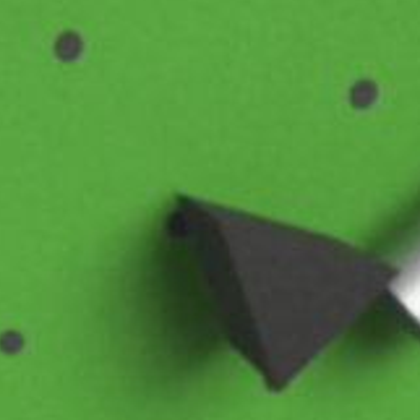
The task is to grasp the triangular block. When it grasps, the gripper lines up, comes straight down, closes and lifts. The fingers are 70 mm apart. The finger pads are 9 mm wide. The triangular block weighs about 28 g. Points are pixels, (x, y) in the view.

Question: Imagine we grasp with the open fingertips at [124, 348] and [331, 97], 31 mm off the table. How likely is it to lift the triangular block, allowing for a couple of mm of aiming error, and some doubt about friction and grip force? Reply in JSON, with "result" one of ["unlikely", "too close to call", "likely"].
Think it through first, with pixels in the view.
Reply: Way in: clear.
The fingers overlap it by 11 mm from their tips.
Width at the pads: 8 mm
Once gripped, the pads press on it about 25° from head-on.
Weight: about 28 g
Center of mass: [271, 276], 21 mm horizontally from the middle of where it's gripped
The pads can hold that.
Answer: {"result": "likely"}
